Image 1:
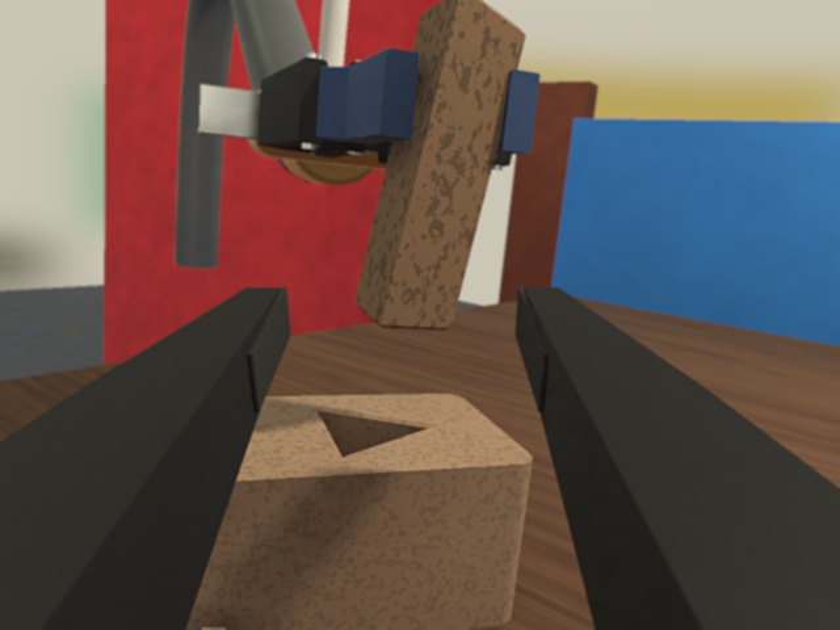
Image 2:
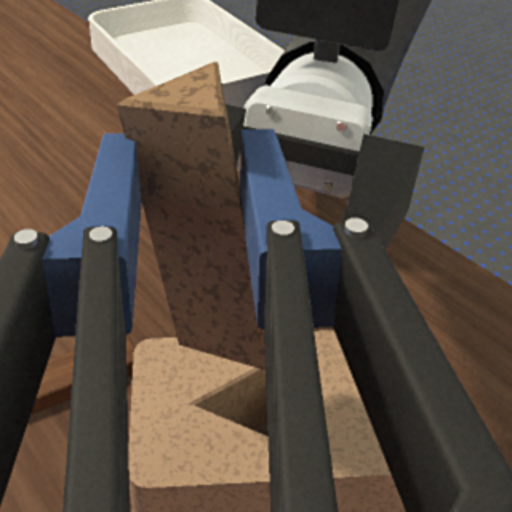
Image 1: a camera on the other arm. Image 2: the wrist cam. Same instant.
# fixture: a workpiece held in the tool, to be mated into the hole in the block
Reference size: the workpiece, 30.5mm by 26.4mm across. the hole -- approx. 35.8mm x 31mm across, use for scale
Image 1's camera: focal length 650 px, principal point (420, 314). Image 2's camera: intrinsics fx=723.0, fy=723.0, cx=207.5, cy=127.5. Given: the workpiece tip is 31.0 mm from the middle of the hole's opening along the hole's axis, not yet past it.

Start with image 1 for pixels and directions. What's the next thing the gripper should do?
Tilt the workpiece's top 8° left and 2° to the near side, pivoting on its tip. Move the workpiece 6.1 mm left and 4.4 mm to the near side. Then guide it straight in.
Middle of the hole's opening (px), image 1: (364, 427)
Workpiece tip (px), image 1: (395, 321)
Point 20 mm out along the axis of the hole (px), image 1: (370, 361)
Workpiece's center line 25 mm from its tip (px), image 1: (415, 236)
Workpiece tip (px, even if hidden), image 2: (236, 339)
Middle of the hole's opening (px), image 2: (256, 400)
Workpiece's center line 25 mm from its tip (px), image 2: (223, 278)
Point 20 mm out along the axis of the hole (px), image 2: (257, 357)
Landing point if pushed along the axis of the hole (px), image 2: (235, 407)
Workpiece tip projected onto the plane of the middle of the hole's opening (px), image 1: (385, 424)

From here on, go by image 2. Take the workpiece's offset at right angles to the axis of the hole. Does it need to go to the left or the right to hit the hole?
right

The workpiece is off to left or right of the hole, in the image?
Left

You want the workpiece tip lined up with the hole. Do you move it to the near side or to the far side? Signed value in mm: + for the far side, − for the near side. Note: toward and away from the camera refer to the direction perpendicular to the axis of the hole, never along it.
3.2
